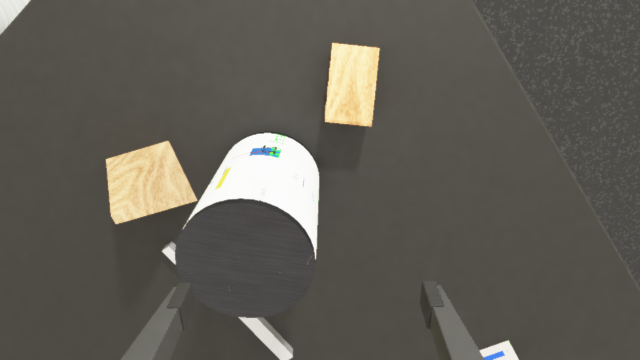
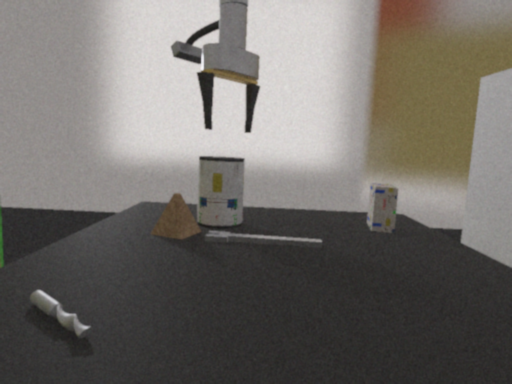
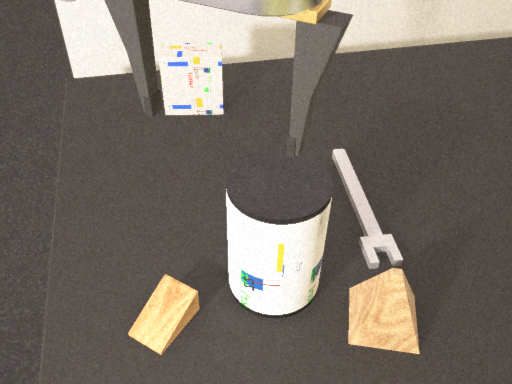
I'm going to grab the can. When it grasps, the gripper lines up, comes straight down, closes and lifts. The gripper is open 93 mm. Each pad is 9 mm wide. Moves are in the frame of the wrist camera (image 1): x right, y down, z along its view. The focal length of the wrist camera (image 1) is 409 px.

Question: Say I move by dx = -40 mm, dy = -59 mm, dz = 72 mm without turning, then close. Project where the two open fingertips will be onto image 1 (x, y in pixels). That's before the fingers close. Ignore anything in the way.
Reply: [164, 159] and [321, 157]

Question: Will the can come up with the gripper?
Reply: No

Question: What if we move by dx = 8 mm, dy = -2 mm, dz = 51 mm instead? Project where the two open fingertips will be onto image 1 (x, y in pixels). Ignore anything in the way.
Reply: [238, 263] and [412, 261]

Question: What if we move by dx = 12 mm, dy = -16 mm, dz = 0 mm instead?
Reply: [223, 254] and [450, 252]

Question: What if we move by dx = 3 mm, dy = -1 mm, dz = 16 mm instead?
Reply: [211, 282] and [418, 281]

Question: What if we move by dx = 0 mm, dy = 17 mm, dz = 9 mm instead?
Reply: [200, 327] and [415, 326]
